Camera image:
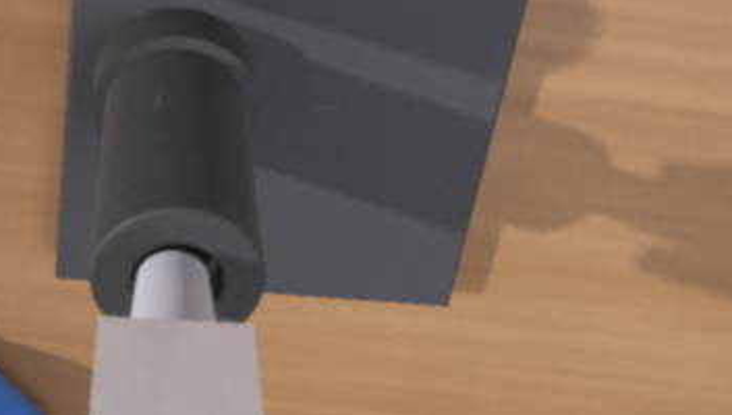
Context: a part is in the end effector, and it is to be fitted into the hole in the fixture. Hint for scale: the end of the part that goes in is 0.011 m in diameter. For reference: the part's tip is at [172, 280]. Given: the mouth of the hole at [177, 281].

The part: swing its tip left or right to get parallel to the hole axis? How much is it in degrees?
0°

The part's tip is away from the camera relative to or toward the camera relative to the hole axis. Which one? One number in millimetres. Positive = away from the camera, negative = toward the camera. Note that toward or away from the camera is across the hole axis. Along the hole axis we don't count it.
-1.7

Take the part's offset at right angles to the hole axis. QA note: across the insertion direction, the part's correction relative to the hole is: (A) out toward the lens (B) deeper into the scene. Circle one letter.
B

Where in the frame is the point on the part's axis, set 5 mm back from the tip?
[172, 309]

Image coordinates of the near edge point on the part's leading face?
[172, 251]

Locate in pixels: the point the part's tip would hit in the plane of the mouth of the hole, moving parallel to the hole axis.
[172, 270]

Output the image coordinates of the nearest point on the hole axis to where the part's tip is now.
[177, 291]

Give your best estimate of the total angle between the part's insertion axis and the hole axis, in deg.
2°
